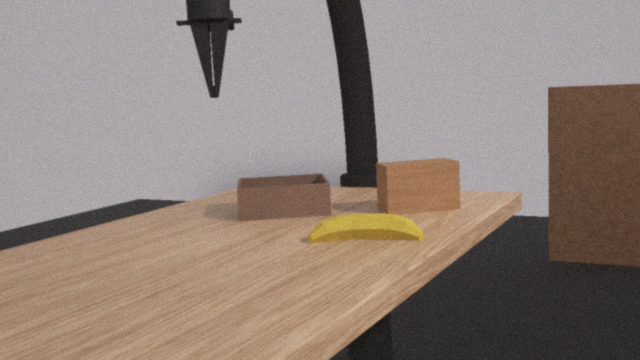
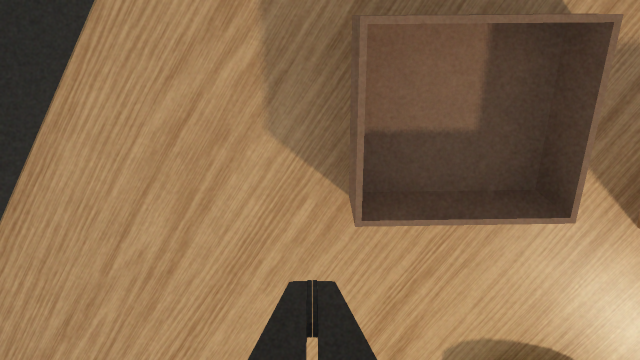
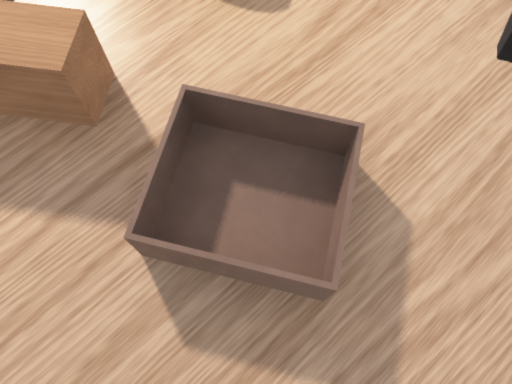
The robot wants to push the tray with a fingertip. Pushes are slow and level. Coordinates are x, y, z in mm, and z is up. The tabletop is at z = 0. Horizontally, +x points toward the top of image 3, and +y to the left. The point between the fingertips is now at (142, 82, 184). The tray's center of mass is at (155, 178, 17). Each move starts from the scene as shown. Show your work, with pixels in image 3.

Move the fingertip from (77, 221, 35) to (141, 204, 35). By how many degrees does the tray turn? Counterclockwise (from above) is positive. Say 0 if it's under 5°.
Center of mass: (251, 194)
Path: (183, 294) to (213, 201)
Looking along the push, its line passes 22 mm left of the center of mass.
Pushing on the left turns it clockwise.
Answer: -9

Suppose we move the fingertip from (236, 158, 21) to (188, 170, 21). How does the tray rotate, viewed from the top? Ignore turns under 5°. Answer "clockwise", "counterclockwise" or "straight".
Center of mass: (251, 194)
Path: (275, 100) to (260, 152)
Looking along the push, its line passes 1 mm right of the center of mass.
That leaves almost no lever to turn it.
Answer: straight
